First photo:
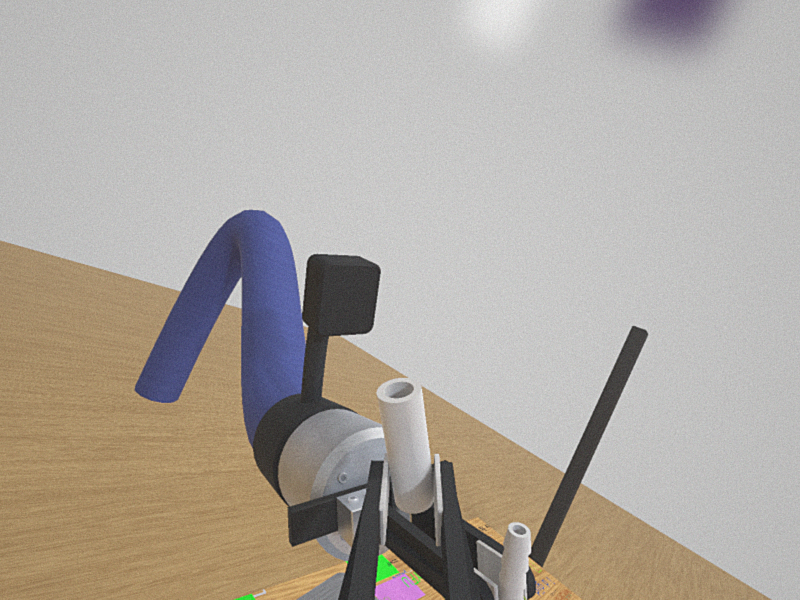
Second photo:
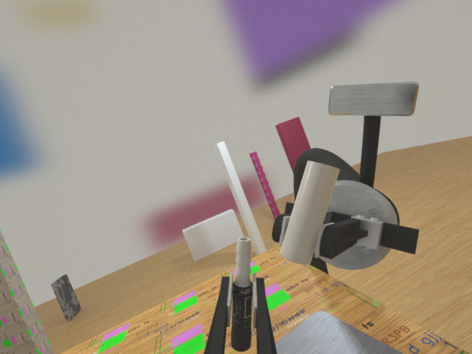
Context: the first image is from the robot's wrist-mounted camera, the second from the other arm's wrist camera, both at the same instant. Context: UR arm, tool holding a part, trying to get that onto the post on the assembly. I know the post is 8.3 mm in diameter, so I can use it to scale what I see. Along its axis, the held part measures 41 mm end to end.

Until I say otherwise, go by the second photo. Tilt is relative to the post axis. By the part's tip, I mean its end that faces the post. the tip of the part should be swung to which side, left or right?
right
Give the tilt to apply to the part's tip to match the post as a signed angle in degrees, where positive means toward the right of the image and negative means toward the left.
+14.1°
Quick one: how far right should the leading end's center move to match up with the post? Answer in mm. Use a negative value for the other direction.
-24
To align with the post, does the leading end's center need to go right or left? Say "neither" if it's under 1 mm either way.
left
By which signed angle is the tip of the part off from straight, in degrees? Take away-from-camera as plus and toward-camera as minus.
-3.8°
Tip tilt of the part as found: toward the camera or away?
As found, the tip is tilted 3.8° toward the camera.
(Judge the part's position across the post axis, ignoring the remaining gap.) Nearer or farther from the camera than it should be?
nearer
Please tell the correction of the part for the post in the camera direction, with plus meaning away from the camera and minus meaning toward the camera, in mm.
+23 mm
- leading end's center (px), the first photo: x=415, y=497
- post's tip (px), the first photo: x=519, y=529
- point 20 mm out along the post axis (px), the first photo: x=527, y=469
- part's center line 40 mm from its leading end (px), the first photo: x=399, y=391
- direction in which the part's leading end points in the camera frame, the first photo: [0.12, 0.93, 0.34]
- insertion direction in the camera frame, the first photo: [-0.07, 0.98, 0.18]
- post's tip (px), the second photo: x=244, y=239
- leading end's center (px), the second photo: x=294, y=257
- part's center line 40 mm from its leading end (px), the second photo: x=323, y=166
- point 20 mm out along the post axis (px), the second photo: x=245, y=201
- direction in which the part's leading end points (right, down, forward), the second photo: [-0.28, 0.96, 0.06]
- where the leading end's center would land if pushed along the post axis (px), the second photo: x=294, y=261
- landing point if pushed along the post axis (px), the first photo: x=414, y=502
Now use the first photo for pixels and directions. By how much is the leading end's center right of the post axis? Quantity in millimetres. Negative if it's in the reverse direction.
-33
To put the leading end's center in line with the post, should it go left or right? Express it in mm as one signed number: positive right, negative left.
33
